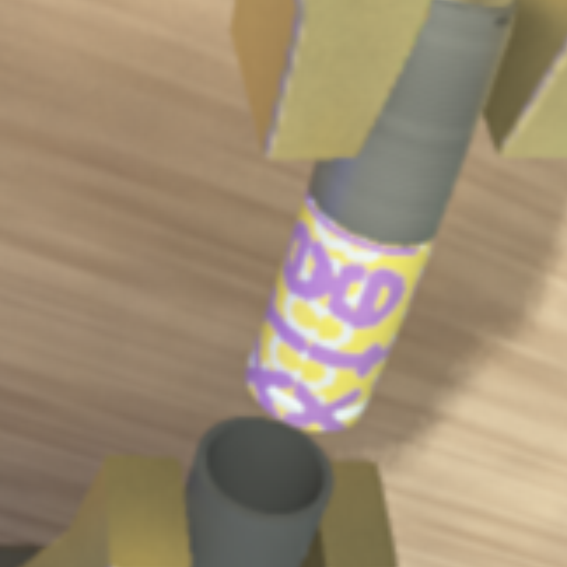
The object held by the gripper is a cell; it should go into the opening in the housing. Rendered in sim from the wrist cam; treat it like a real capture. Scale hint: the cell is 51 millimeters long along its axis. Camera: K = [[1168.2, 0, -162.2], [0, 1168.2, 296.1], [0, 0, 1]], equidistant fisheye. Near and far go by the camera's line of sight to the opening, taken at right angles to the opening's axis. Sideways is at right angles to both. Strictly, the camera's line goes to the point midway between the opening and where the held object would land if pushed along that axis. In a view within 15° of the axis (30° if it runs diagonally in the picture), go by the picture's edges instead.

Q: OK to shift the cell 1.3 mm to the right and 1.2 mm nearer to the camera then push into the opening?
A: No. That move goes the wrong way. Swing the cell's back end 2 deg to the left and 3 deg nearer to the camera, pivoting on its tip. Move the cell 1.3 mm to the left and 1.2 mm nearer to the camera. Then guide it straight in.
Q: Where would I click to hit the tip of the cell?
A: [304, 389]
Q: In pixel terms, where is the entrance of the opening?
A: [265, 467]
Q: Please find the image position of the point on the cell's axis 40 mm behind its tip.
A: [418, 72]
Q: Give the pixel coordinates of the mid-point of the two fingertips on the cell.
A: [409, 89]
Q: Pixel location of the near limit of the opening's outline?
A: [249, 509]
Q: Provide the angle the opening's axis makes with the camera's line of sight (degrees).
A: 46 deg
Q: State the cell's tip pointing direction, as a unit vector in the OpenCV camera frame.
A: [-0.05, 0.79, 0.62]
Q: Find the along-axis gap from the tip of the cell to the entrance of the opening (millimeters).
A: 12.3 mm
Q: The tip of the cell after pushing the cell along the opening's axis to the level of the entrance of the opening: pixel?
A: [277, 464]
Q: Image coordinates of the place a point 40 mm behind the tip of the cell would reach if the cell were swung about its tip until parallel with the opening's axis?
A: [402, 74]
